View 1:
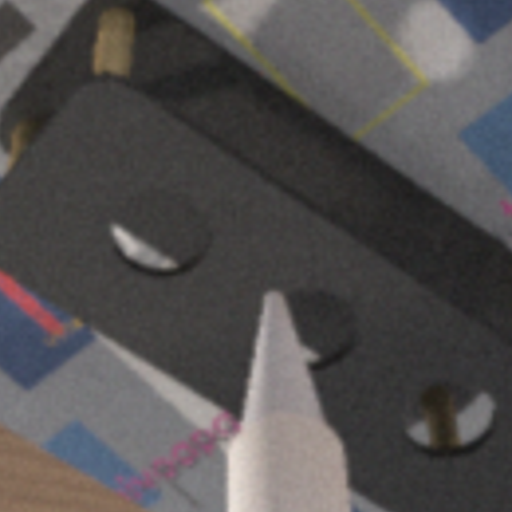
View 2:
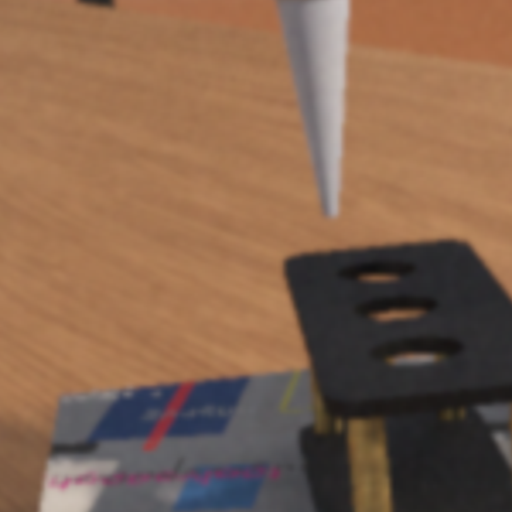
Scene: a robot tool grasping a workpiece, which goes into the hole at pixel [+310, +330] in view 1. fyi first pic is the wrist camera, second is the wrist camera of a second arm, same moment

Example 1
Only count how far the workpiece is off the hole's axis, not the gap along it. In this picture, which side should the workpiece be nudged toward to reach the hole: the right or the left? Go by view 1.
It should be nudged toward the right.
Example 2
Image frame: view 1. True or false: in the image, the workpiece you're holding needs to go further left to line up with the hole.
False
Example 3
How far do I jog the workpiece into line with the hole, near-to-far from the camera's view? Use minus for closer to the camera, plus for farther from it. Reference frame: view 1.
+18 mm
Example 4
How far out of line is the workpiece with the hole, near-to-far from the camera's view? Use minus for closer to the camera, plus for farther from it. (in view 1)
-18 mm
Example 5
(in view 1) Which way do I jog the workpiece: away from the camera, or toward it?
away
